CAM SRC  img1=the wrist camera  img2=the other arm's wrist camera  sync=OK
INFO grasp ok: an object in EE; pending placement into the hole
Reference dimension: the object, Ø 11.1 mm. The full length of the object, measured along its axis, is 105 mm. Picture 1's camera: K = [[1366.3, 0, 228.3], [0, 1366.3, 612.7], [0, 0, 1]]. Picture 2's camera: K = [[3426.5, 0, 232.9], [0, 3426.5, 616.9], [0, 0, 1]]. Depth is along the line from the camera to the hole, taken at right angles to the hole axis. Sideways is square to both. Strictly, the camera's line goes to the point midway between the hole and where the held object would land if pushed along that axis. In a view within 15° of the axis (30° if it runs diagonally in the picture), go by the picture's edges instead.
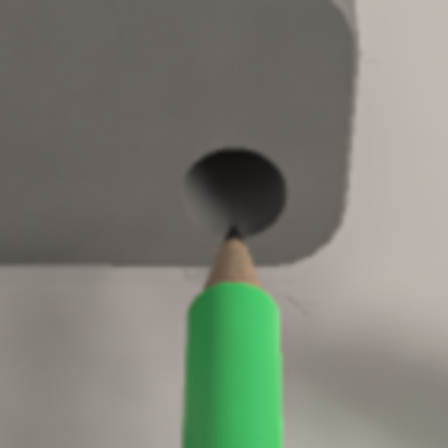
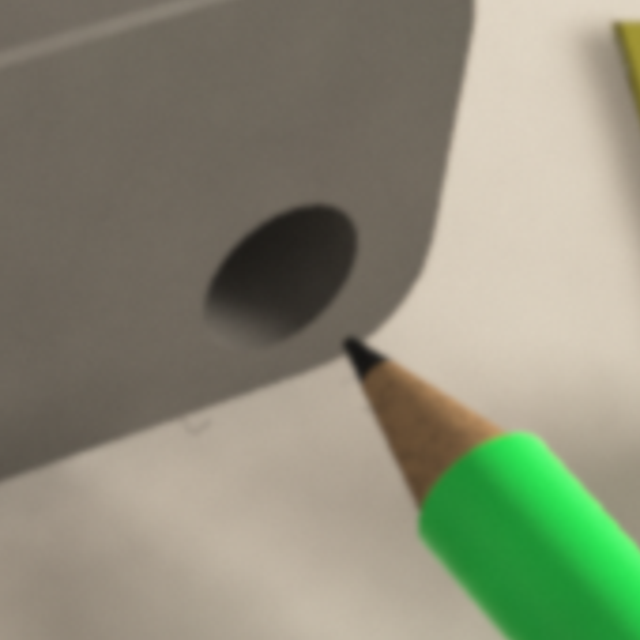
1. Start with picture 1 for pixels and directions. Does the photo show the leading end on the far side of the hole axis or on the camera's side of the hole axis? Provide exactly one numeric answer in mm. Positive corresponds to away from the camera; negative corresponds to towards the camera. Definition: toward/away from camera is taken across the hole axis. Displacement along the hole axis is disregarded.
-1.2
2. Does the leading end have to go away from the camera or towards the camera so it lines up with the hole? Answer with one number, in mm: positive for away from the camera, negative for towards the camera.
1.2
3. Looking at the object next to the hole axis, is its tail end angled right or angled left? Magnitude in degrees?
0 degrees
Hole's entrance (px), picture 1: (234, 194)
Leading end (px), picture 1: (233, 229)
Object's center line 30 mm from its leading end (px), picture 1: (232, 391)
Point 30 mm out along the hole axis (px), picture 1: (233, 344)
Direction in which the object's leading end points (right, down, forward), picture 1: [0.01, -0.78, 0.62]
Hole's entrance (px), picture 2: (281, 278)
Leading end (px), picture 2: (348, 341)
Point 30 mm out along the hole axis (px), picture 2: (505, 531)
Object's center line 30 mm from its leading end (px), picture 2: (582, 607)
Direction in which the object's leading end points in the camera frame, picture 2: [-0.53, -0.66, 0.53]
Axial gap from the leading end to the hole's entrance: 9.2 mm
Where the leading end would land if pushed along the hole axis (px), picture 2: (282, 267)
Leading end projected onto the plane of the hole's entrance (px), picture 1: (233, 186)
